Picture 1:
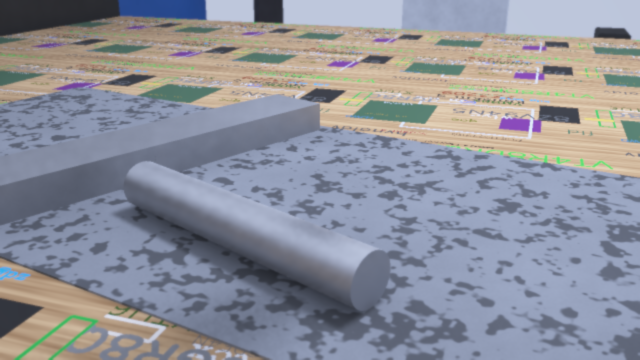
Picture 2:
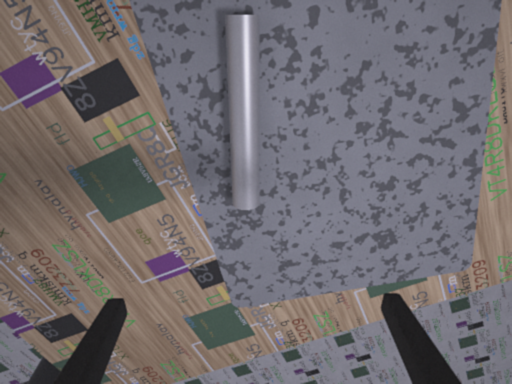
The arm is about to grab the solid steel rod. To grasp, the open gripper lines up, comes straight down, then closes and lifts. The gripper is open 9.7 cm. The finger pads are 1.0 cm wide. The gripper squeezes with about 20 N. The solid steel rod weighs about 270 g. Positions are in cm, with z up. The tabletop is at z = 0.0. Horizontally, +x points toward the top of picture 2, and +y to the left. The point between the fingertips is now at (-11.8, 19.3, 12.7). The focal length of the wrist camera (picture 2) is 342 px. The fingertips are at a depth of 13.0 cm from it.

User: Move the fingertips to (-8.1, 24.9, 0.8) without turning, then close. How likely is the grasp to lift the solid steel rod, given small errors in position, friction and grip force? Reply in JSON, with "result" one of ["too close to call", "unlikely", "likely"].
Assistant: {"result": "unlikely"}
